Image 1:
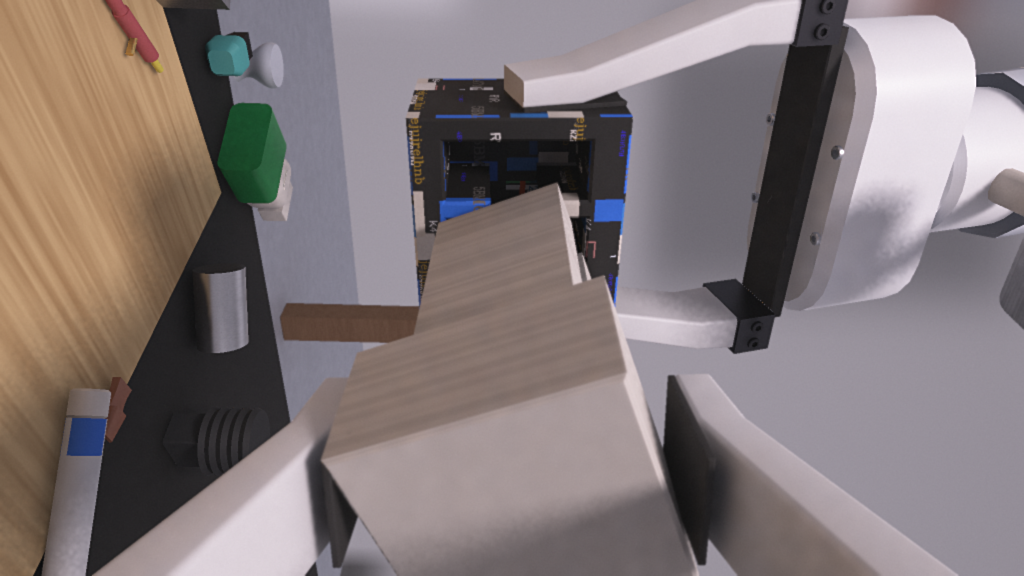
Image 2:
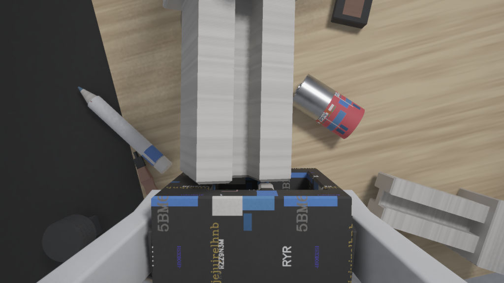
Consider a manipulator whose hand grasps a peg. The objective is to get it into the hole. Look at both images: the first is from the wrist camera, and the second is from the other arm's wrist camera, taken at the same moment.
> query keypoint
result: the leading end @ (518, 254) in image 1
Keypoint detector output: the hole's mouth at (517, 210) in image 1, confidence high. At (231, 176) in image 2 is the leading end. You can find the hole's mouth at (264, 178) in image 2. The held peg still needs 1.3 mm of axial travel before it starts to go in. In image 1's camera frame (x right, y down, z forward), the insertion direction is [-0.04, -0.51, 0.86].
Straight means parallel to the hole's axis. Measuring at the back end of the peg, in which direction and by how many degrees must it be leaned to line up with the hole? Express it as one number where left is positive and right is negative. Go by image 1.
-2.0°
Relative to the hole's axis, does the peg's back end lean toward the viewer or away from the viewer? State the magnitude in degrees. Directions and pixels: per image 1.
1.3° toward
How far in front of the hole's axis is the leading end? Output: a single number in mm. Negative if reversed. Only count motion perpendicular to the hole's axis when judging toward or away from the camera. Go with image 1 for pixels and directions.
-15.6
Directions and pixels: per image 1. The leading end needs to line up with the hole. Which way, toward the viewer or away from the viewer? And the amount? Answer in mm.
15.6 mm toward
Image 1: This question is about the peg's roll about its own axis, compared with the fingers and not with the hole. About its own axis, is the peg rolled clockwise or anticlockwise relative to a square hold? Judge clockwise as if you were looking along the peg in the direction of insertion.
Anticlockwise
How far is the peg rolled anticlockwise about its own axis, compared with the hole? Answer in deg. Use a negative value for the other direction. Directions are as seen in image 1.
20.4
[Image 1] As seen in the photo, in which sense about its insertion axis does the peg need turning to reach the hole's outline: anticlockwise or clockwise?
clockwise
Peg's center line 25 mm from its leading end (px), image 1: (519, 291)
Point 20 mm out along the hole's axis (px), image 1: (519, 237)
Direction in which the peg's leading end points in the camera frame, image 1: [0.00, -0.49, 0.87]
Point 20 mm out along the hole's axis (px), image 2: (264, 136)
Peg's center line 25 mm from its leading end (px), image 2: (232, 122)
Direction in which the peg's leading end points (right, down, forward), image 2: [-0.02, 1.00, 0.04]
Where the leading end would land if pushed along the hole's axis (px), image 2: (231, 179)
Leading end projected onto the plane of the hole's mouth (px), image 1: (518, 252)
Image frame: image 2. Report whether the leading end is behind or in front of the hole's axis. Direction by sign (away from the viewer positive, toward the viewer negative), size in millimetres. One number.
-0.4
